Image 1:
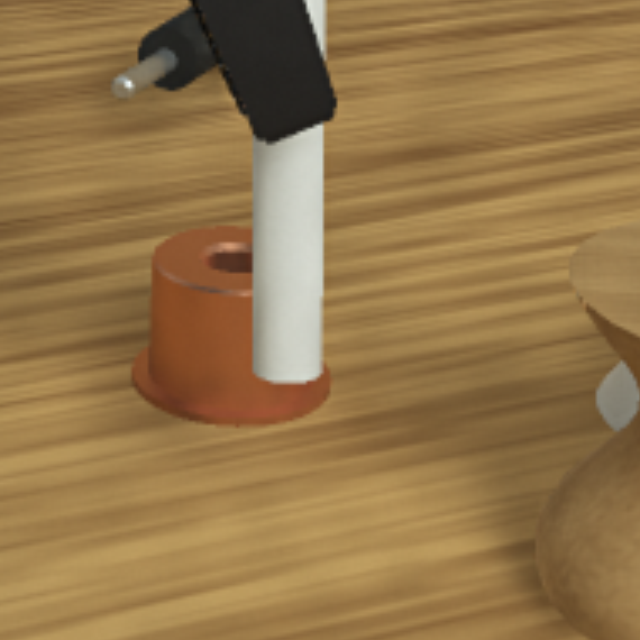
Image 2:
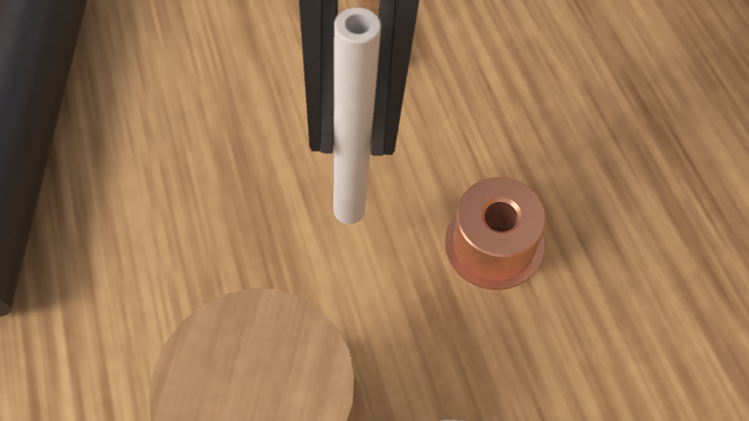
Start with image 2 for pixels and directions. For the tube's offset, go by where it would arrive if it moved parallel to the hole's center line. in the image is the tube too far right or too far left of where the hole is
too far left

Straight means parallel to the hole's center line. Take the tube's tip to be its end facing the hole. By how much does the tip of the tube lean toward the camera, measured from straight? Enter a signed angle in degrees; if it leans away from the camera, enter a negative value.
2°

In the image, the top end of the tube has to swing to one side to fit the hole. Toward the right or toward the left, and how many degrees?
Toward the left, 5°

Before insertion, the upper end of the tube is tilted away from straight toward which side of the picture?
Right

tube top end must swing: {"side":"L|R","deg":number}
{"side":"L","deg":5}
